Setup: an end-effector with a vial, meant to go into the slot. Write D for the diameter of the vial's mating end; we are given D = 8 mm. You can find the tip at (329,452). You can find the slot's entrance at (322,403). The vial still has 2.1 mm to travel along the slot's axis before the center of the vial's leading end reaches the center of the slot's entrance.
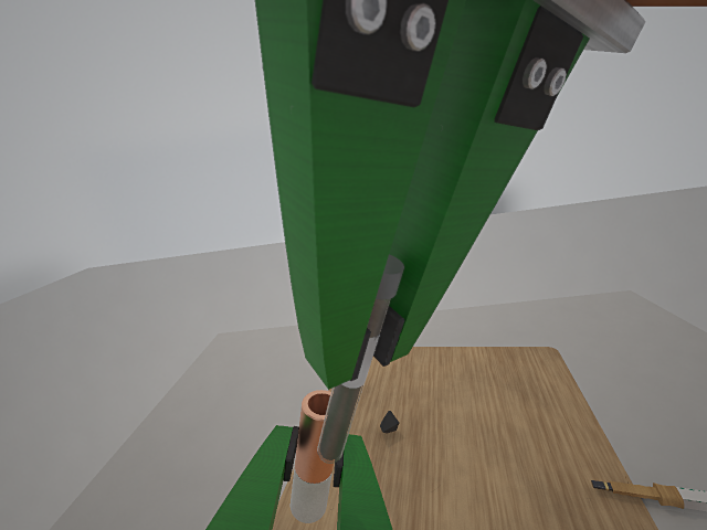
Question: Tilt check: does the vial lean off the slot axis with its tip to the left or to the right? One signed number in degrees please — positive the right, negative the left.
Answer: -4

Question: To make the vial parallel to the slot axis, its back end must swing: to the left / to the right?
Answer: left

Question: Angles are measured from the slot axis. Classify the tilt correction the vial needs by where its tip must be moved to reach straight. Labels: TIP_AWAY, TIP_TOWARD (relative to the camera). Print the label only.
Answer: TIP_TOWARD

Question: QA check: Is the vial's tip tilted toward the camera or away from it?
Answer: The tip is tilted 8° away from the camera.

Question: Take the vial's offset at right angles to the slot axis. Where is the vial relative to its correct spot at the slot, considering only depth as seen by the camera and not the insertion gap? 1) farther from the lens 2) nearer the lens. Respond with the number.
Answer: 2

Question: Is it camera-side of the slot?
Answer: Yes.

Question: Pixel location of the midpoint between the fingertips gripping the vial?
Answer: (358,359)

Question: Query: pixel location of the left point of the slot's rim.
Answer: (308,401)

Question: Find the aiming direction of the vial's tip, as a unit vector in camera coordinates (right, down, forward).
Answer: [-0.20, 0.86, 0.48]

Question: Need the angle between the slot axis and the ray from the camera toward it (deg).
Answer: 47

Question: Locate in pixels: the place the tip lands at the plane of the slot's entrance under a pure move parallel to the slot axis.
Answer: (328,456)

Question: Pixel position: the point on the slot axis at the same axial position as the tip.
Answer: (323,399)
